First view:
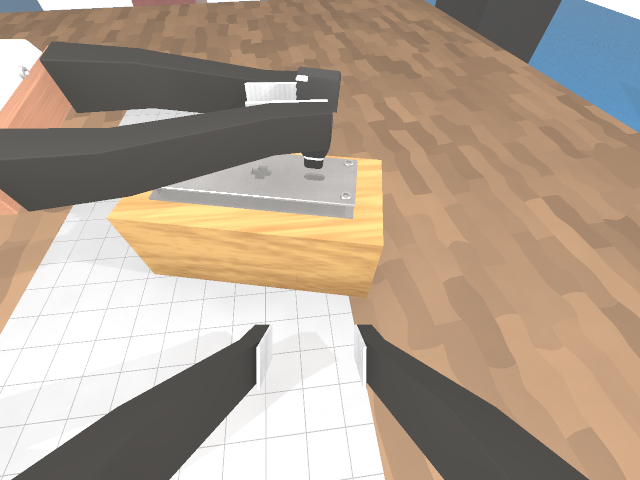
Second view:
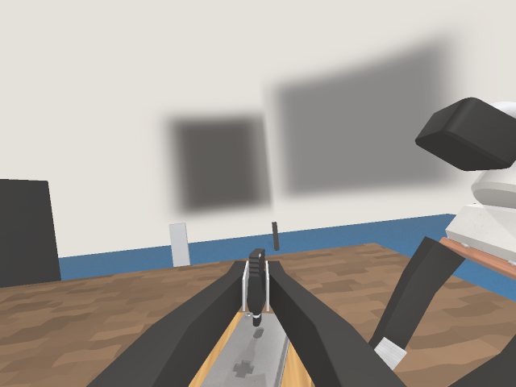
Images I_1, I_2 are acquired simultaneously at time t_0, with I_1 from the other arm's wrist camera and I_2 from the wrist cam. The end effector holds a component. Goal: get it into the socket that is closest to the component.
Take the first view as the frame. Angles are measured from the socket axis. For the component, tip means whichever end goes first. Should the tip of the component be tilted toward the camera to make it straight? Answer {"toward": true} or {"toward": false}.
{"toward": true}
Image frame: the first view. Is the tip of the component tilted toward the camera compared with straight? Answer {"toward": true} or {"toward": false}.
{"toward": false}
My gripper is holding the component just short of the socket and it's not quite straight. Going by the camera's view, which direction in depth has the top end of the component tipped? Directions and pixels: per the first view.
Toward the camera
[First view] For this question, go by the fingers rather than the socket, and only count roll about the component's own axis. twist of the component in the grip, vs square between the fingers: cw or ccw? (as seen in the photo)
cw
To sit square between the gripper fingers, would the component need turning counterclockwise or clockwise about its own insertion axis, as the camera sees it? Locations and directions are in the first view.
Counterclockwise
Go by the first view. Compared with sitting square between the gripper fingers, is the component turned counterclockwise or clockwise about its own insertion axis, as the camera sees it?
Clockwise
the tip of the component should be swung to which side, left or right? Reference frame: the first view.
right
